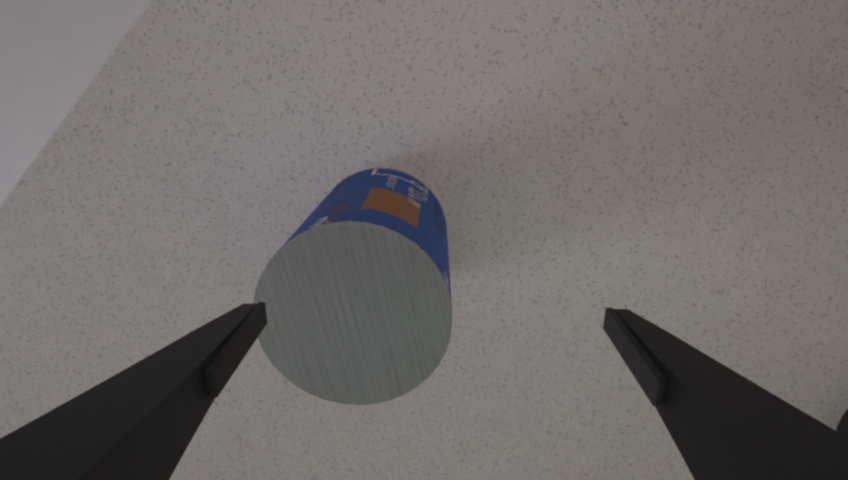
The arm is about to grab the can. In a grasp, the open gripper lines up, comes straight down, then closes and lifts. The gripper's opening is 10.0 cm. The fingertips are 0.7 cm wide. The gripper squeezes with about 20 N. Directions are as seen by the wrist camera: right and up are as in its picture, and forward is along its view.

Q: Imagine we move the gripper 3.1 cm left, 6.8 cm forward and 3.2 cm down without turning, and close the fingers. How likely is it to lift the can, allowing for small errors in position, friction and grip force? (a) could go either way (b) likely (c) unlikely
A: c

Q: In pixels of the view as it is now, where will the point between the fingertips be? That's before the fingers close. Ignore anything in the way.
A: (360, 365)

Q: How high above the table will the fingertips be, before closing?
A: 8.8 cm

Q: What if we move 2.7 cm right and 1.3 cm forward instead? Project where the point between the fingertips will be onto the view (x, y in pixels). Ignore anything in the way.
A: (516, 308)

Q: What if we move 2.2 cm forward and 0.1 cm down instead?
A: (432, 308)

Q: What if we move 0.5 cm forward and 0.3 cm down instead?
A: (433, 323)

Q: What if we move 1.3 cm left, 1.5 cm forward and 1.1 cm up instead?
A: (391, 275)
